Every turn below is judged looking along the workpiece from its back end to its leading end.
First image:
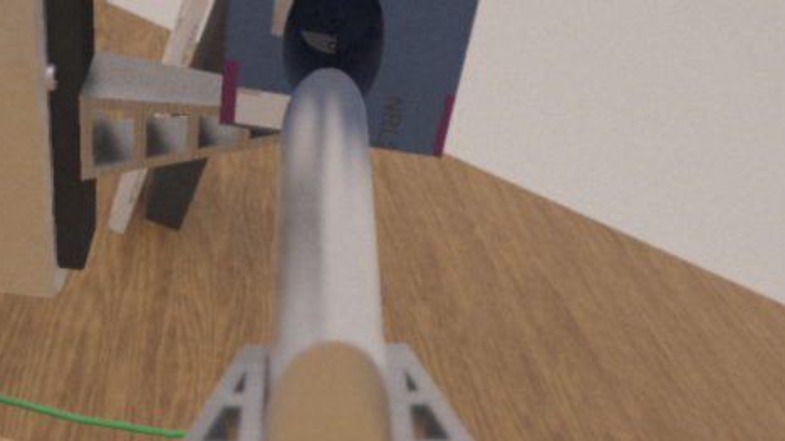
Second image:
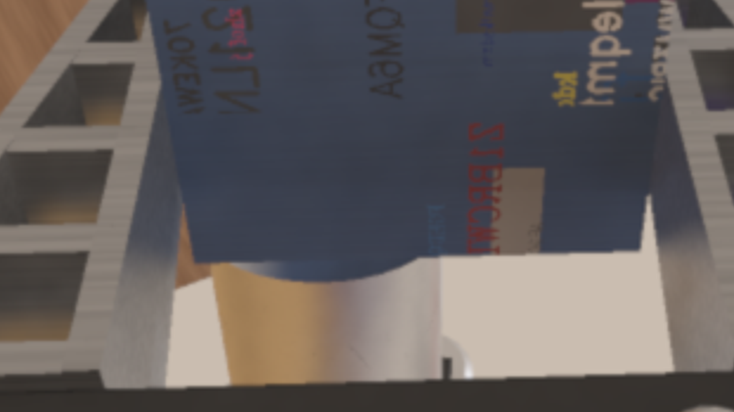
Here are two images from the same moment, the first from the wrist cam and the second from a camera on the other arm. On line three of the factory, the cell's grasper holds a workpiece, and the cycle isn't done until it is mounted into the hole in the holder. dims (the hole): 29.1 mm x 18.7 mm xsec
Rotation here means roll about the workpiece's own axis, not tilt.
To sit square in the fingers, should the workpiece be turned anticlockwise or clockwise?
anticlockwise
